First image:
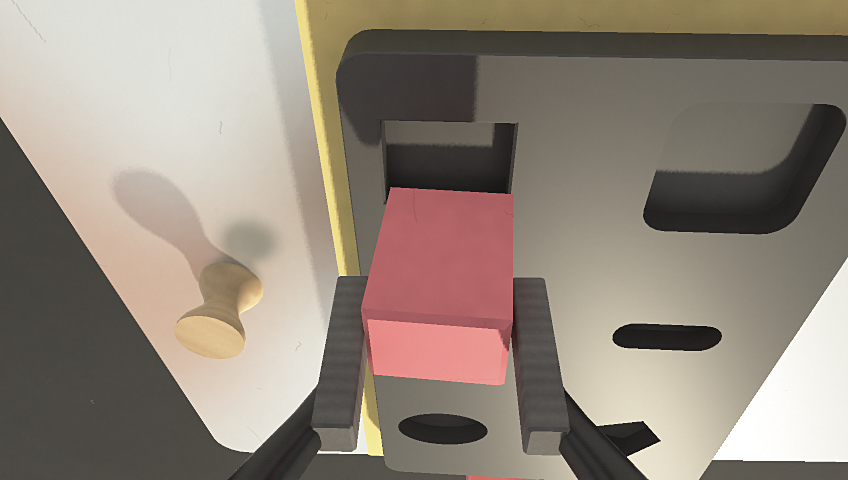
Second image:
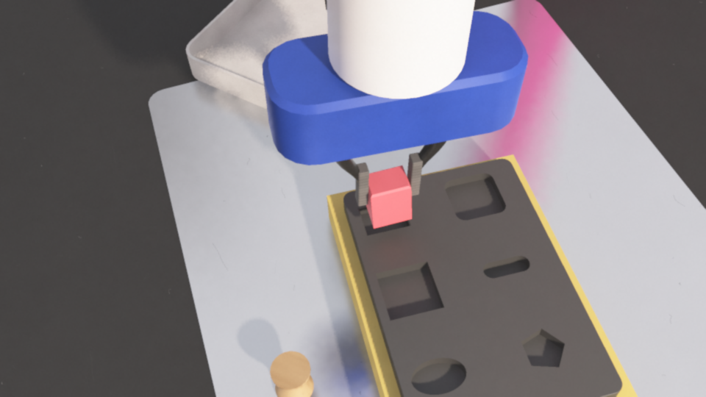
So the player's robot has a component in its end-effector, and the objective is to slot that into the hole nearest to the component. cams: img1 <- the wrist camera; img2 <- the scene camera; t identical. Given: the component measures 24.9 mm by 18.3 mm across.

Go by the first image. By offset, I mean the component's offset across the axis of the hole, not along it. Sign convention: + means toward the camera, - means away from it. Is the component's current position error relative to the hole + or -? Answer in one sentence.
The error is -.

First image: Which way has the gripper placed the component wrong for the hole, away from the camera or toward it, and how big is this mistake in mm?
Away from the camera, 6.1 mm.

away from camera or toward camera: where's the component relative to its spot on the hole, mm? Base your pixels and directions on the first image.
away from camera, 6.1 mm

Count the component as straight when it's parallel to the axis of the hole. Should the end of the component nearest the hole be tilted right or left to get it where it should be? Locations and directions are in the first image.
left

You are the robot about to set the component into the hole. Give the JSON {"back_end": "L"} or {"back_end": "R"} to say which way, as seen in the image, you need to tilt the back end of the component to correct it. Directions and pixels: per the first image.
{"back_end": "R"}

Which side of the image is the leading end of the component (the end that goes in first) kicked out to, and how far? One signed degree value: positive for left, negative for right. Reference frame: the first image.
-3°

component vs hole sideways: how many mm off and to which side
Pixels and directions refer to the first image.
1.7 mm, right

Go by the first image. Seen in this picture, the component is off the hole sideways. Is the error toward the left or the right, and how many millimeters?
Toward the right, 1.7 mm
